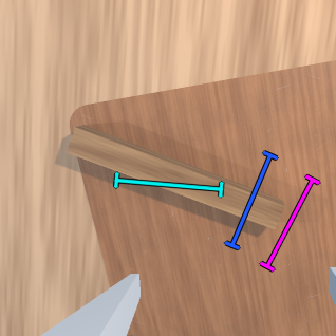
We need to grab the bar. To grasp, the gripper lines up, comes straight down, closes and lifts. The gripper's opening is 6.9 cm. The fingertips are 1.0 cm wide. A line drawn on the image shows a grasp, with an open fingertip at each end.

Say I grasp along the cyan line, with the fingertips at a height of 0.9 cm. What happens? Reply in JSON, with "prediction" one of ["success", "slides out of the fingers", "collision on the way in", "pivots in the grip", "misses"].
{"prediction": "collision on the way in"}
